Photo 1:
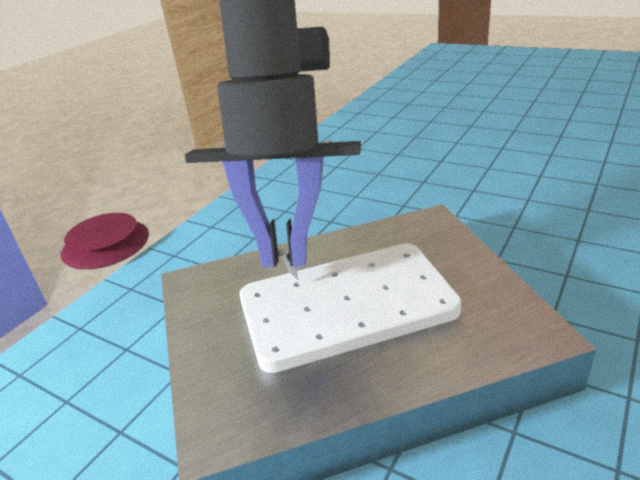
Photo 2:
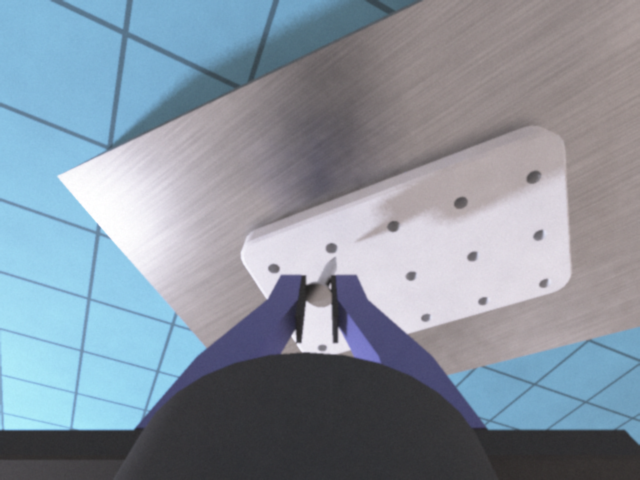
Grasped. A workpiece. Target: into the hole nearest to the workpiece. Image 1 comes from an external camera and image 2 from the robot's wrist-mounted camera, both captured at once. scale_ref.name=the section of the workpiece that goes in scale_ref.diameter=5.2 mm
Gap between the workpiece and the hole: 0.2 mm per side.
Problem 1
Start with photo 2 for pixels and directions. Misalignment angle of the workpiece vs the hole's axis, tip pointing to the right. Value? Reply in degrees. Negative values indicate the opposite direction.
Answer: +16

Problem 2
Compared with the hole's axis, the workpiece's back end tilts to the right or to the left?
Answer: left

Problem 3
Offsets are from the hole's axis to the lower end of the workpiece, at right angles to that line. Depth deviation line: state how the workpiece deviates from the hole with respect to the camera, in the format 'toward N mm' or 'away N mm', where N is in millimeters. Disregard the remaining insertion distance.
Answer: away 1 mm

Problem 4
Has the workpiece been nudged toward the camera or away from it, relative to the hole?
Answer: Away from it

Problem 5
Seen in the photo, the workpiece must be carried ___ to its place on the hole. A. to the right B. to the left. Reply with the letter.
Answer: B
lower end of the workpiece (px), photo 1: (298, 280)
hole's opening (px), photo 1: (296, 284)
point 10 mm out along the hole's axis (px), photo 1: (295, 273)
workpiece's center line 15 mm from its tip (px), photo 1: (289, 263)
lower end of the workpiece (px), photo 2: (335, 257)
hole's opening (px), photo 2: (331, 248)
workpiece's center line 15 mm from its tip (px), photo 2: (326, 277)
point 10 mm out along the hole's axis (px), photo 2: (332, 261)
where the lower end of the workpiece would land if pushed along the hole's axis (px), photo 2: (335, 250)
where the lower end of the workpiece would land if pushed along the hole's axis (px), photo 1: (298, 285)
